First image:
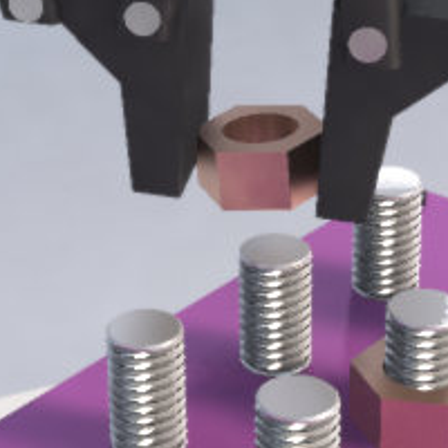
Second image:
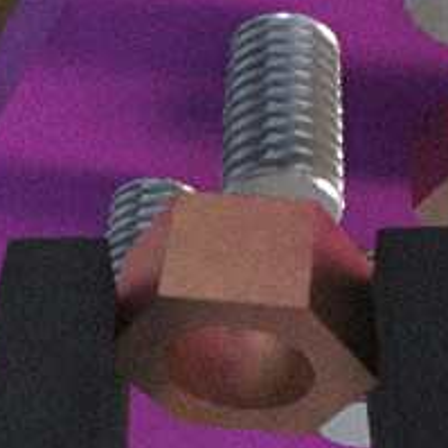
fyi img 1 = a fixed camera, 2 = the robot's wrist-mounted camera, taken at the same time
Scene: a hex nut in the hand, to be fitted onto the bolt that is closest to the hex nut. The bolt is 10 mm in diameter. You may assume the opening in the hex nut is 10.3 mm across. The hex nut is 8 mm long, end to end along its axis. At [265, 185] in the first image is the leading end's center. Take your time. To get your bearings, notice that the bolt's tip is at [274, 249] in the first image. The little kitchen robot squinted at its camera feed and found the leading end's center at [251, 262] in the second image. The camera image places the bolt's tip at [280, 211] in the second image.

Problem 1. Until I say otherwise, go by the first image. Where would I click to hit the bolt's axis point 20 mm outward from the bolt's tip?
[274, 113]
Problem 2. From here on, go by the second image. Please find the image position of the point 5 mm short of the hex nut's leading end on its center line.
[243, 324]
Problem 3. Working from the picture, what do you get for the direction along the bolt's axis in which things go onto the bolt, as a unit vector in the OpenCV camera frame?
[0.06, -0.71, 0.70]
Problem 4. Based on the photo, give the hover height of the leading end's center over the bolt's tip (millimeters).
7.4
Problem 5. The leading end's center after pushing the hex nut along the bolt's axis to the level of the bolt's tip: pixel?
[255, 179]
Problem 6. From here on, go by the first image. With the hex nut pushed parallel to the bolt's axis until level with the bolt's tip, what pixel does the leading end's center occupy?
[265, 234]
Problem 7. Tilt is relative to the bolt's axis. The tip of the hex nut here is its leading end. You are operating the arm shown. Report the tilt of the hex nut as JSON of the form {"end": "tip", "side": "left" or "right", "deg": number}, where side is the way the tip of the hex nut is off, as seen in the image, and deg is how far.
{"end": "tip", "side": "right", "deg": 4}
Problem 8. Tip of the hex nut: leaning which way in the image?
Right
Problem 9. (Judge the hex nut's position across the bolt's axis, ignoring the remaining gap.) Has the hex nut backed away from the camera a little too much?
Yes
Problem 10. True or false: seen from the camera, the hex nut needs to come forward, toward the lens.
True
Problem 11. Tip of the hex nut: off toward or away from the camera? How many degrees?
Toward, 2°
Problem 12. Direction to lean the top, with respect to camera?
Toward the camera.
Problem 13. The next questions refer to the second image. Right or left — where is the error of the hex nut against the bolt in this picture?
Left
